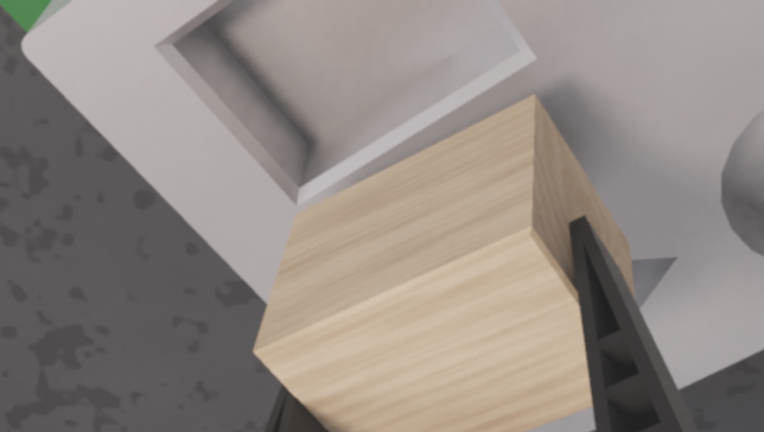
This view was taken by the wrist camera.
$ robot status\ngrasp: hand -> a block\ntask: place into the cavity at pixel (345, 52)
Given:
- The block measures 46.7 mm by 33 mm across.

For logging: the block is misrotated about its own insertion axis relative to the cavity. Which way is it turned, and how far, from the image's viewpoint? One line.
clockwise 2.6 degrees

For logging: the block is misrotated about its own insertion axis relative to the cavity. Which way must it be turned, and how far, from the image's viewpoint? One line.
counterclockwise 2.6 degrees

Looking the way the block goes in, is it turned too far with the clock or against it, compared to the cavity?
With it

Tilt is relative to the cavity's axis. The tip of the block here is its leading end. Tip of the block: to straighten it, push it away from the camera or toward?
Away

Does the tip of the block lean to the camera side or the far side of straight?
It leans to the camera side, by 2.9°.

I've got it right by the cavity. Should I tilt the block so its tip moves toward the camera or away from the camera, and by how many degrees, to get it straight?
Tip away from the camera, 2.9°

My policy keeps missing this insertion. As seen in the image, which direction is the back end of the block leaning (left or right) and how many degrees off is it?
Left, 3.9 degrees

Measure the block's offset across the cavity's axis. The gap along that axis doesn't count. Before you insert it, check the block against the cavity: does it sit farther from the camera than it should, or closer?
Farther

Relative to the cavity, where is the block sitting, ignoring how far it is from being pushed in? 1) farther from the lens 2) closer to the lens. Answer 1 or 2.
1

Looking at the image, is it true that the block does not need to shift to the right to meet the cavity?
Yes
